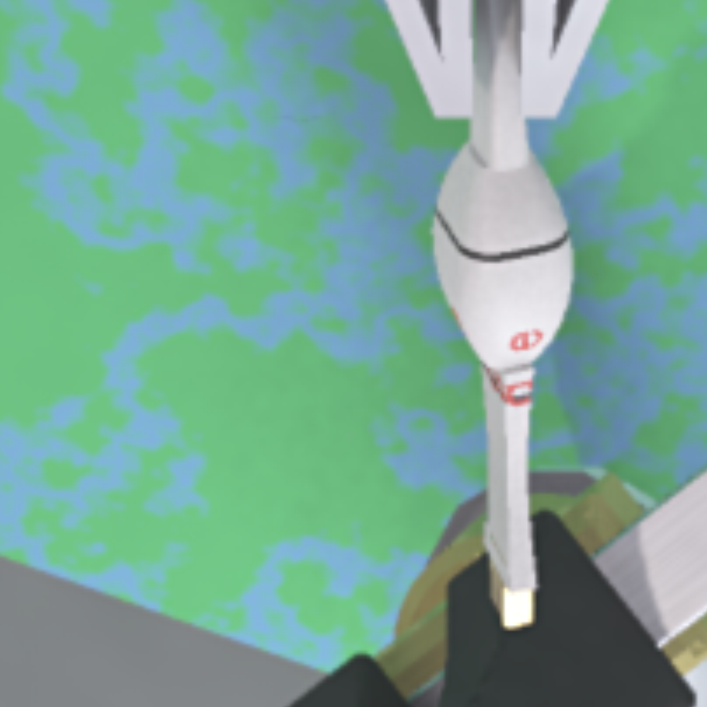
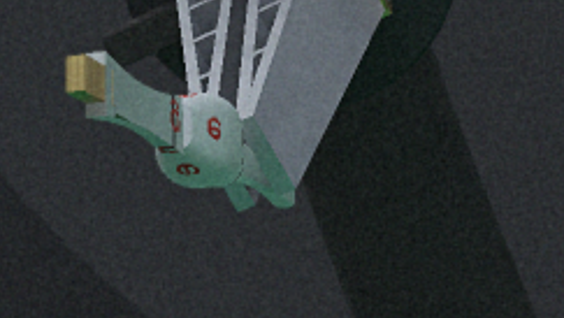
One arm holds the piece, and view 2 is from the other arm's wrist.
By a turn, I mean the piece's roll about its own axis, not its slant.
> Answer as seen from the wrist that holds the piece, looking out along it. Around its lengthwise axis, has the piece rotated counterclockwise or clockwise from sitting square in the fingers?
counterclockwise

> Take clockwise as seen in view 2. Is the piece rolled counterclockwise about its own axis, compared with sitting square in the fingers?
no

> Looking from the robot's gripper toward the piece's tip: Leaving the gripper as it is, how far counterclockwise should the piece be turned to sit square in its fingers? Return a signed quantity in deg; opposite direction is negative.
-18.5

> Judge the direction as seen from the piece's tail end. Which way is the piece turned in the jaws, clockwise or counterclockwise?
counterclockwise
